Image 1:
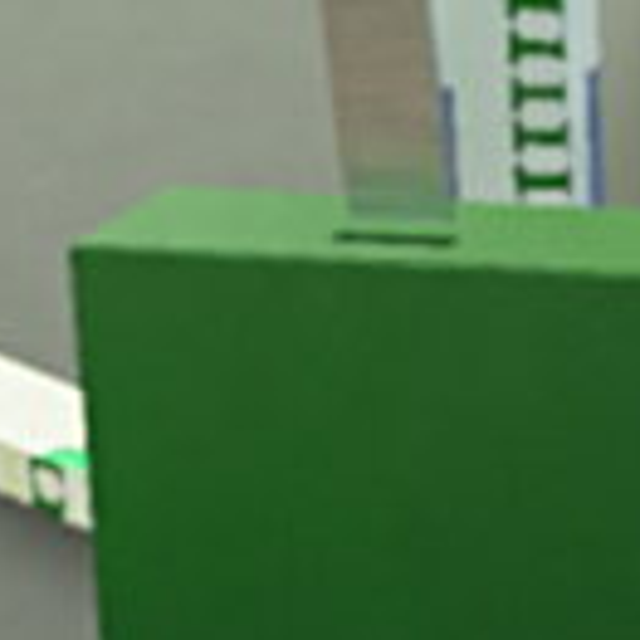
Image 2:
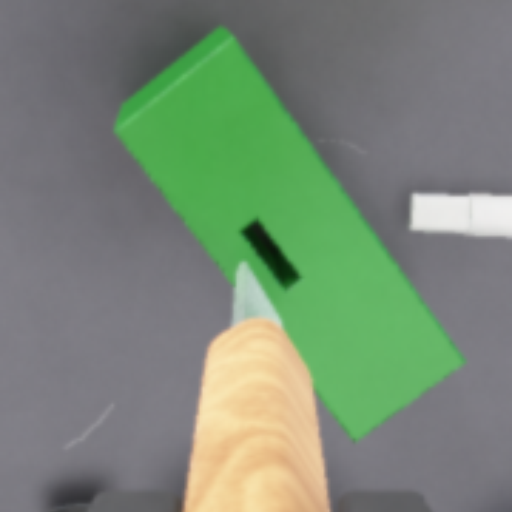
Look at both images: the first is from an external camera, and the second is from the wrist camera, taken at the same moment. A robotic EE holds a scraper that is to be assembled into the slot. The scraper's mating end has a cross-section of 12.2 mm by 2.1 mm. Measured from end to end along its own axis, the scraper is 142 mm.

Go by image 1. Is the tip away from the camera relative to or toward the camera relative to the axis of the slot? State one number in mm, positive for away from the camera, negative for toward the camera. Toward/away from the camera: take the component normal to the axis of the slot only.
-6.2

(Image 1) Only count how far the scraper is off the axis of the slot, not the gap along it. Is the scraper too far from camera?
No

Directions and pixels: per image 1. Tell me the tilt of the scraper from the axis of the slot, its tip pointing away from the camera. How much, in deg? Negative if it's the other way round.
1
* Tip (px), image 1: (401, 221)
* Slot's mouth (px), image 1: (394, 238)
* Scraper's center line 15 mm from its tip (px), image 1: (384, 81)
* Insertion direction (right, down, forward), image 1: [0.05, 0.90, 0.44]
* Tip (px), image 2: (259, 290)
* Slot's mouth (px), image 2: (271, 255)
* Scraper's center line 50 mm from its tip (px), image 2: (259, 357)
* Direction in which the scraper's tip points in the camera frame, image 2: [0.00, -0.34, 0.94]
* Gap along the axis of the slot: 3.4 mm
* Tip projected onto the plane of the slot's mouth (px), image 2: (258, 286)
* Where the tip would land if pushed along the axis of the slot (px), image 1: (403, 252)

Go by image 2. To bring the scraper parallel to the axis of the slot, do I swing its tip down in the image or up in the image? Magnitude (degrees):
Up, 1 degree

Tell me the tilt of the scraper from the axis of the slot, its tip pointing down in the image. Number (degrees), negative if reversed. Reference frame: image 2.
1

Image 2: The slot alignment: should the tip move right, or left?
Right

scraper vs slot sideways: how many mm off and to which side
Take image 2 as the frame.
2.4 mm, left
